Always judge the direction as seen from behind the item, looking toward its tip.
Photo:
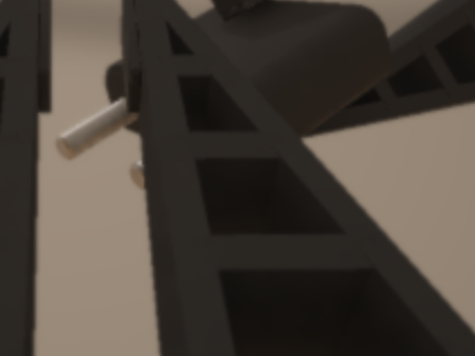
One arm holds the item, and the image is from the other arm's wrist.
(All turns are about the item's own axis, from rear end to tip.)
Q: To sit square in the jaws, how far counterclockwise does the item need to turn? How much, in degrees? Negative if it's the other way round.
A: -25
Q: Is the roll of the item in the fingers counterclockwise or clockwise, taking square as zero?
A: counterclockwise
